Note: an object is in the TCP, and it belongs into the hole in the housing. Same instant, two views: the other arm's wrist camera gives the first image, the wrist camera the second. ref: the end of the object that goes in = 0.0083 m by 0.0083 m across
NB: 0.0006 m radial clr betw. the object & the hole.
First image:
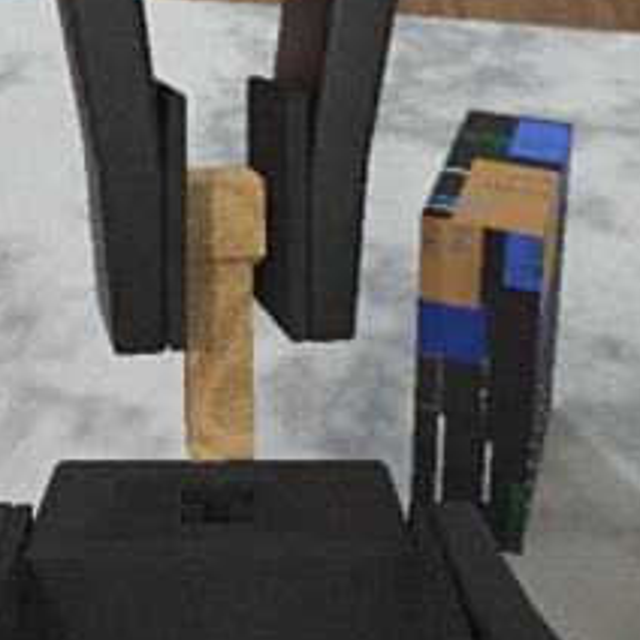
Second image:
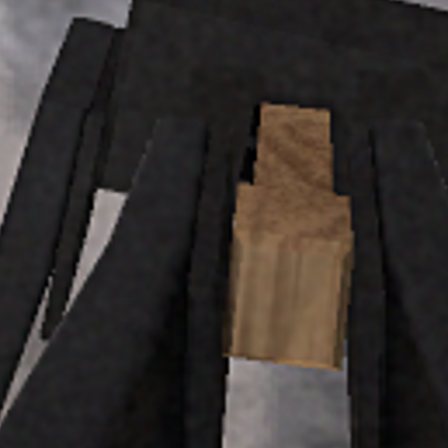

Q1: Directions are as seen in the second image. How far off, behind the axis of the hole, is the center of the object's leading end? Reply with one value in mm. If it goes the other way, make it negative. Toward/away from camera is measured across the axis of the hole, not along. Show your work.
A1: The second image: leading end at (292, 141), hole at (283, 150)
The first image: leading end at (219, 450), hole at (217, 505)
Let g be the gap along the axis, d the offset away from the second image's camera, and s the offset to the right in the second image
s ≈ 1.0 mm
In the second image it looks -1.0 mm out along the axis: 0.44 g + 0.9 d - 0.01 s = -1.0
In the first image it looks 6.4 mm out along the axis: 0.92 g - 0.39 d + 0.07 s = 6.4
Solving: g = 5.3 mm, d = -3.7 mm
Answer: -3.7
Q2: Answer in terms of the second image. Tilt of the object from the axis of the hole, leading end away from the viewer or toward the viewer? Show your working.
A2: Leading end at (292, 141)
30 mm back along its center line: (288, 273)
If it were straight, that would be at (290, 293)
The difference has a component of 18.9 px toward the viewer
At about 10.33 px/mm, that's 18.9 / 10.33 = 1.8 mm
Its back end leans asin(1.8 / 30) = 3° that way, so its leading end points away from the viewer
Answer: Away
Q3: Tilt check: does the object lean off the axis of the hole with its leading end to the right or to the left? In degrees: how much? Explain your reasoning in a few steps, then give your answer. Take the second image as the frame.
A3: Leading end at (292, 141)
30 mm back along its center line: (288, 273)
If it were straight, that would be at (290, 293)
The difference has a component of 2.8 px to the left
At about 10.16 px/mm, that's 2.8 / 10.16 = 0.3 mm
Its back end leans asin(0.3 / 30) = 1° that way, so its leading end points to the right
Answer: Right, 1°
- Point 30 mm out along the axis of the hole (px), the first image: (217, 263)
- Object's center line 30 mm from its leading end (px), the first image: (215, 213)
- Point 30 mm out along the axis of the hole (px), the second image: (280, 297)
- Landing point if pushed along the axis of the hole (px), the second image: (292, 120)
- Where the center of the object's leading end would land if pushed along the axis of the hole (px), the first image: (219, 492)
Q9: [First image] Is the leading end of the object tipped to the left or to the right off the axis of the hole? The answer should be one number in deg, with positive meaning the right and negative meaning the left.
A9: 1
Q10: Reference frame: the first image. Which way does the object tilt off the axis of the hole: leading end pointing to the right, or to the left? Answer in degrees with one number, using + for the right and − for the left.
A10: 1
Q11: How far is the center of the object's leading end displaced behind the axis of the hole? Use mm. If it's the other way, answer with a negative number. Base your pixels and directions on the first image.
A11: 3.8
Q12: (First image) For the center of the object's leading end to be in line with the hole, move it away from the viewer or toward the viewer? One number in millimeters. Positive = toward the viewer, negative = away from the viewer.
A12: 3.8
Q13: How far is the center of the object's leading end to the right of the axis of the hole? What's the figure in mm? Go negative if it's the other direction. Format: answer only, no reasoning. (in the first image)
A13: 0.3
